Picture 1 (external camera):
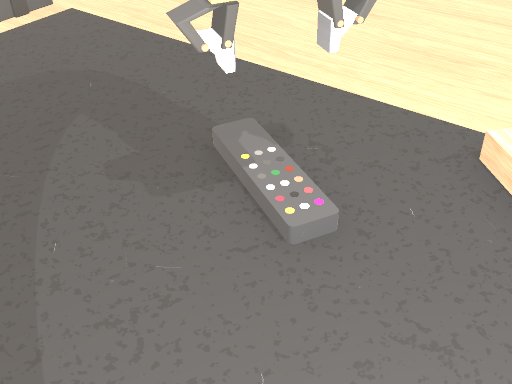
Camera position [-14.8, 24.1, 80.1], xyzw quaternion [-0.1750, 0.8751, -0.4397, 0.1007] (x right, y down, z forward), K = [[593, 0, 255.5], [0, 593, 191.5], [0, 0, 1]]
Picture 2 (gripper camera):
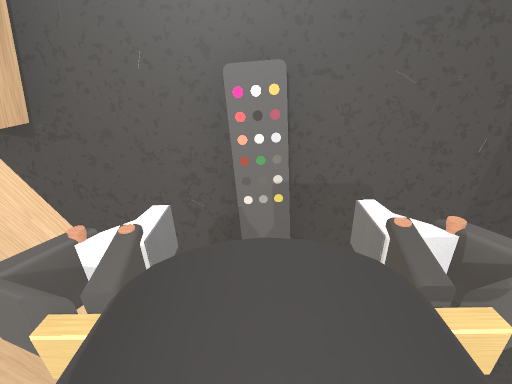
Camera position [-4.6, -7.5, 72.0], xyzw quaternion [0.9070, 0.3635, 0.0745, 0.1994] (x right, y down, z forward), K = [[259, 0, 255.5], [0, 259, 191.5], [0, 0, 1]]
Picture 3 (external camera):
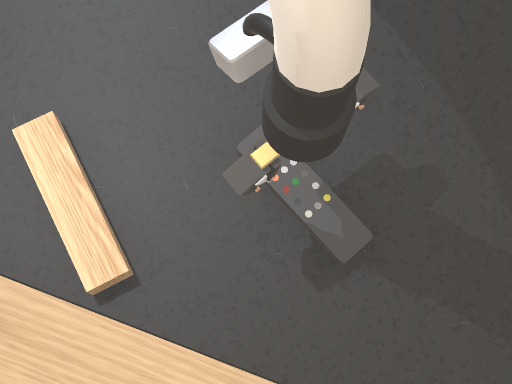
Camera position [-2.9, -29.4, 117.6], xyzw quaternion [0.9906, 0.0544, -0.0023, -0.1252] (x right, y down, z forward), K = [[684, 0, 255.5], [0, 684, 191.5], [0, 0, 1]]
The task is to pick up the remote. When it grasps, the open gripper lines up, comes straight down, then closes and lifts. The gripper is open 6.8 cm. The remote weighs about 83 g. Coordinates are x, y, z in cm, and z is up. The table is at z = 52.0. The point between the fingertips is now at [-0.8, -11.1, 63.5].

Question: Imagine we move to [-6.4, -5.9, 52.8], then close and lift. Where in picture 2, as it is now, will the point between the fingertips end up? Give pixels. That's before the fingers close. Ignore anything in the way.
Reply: [255, 31]

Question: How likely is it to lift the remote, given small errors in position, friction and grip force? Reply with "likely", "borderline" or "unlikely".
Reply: unlikely

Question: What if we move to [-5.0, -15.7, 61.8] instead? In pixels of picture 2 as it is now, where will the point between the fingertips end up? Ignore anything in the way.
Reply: [126, 211]

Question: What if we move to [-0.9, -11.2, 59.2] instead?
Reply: [260, 181]

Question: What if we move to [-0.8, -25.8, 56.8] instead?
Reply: [132, 293]

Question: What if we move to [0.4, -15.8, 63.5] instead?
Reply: [209, 304]
